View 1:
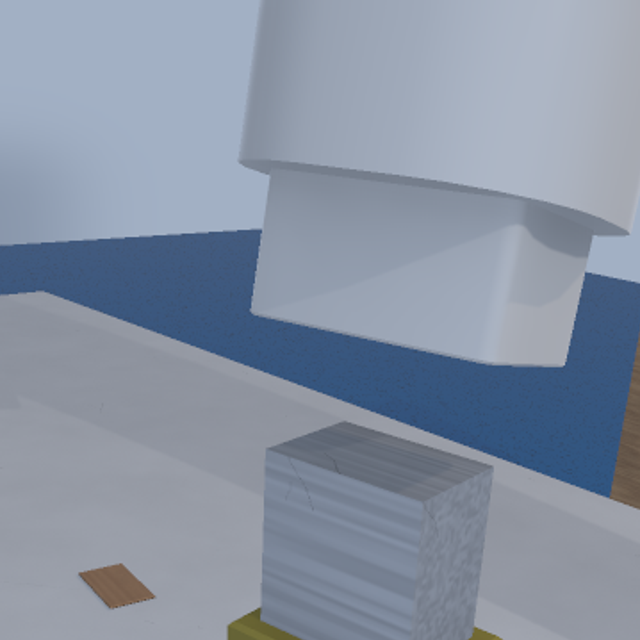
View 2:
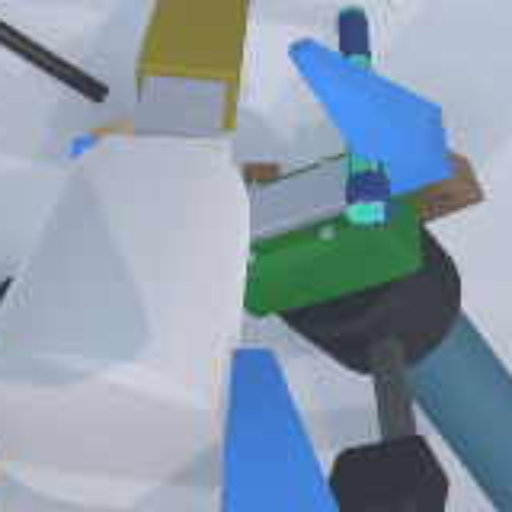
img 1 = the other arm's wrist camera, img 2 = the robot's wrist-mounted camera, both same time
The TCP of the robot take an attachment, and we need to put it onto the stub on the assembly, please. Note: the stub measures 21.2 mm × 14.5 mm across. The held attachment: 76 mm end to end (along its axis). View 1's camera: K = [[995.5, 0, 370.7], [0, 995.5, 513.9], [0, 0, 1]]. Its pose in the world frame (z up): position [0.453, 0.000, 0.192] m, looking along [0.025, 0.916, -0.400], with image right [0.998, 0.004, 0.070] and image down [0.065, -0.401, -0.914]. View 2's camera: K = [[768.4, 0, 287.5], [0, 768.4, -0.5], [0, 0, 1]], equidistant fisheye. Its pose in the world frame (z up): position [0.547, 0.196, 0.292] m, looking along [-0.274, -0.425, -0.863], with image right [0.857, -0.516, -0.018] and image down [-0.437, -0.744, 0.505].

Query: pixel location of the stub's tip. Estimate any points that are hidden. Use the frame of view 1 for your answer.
[379, 457]
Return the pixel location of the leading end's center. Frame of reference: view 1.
[410, 341]
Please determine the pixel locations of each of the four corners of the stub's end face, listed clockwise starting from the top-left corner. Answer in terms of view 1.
[265, 448], [344, 421], [494, 466], [422, 502]
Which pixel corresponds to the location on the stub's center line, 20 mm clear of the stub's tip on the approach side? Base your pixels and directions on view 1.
[393, 277]
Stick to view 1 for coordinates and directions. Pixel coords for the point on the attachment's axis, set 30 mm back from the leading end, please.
[463, 50]
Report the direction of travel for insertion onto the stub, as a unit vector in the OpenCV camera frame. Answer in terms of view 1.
[-0.07, 0.91, 0.40]
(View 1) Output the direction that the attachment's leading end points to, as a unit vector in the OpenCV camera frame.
[-0.17, 0.96, 0.23]
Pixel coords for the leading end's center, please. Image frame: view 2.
[167, 178]
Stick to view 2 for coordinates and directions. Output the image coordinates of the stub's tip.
[174, 155]
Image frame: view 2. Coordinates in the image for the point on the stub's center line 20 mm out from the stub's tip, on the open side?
[163, 213]
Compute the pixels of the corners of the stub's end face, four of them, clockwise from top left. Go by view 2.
[131, 128], [218, 136], [217, 180], [133, 172]
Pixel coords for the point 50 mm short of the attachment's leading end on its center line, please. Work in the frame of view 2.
[124, 326]
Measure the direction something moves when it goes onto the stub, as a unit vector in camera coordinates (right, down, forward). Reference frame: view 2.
[0.02, -0.51, 0.86]
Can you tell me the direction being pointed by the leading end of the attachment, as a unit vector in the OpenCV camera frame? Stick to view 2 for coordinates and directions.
[0.02, -0.32, 0.95]
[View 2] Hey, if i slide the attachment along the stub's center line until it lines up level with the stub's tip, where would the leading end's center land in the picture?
[175, 142]
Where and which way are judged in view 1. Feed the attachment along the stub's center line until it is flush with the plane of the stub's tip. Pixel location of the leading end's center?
[401, 449]
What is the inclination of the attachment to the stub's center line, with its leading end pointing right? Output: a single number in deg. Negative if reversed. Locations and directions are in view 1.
-5
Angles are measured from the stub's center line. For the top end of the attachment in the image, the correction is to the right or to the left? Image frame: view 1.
left
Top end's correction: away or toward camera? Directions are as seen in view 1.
toward
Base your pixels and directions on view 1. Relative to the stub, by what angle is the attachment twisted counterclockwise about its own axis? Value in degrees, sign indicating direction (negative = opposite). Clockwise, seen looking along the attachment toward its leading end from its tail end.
5
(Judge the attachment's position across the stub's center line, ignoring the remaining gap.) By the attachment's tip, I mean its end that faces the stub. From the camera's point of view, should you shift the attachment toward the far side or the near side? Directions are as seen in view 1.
The near side
